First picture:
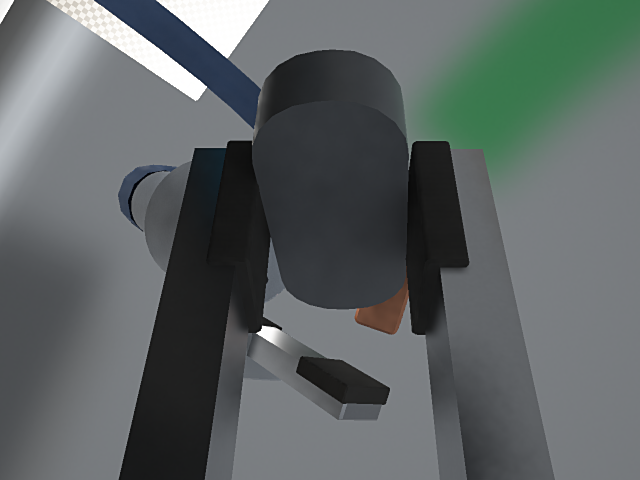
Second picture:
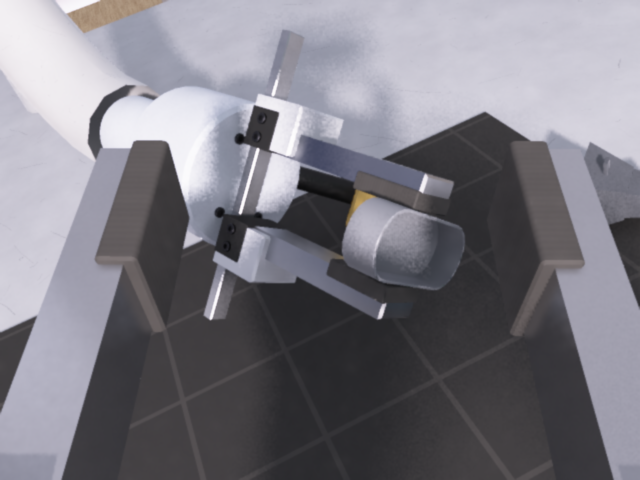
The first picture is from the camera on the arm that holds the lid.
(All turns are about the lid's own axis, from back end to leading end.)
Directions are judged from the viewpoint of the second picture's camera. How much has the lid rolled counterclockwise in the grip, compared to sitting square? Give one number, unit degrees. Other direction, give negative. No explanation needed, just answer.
-5

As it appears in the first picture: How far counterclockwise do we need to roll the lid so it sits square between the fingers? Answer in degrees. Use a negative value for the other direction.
-5

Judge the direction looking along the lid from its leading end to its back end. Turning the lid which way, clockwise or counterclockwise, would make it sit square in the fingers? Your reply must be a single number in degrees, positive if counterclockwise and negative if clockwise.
5

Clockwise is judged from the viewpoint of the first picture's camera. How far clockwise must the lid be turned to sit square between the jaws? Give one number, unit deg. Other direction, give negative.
5
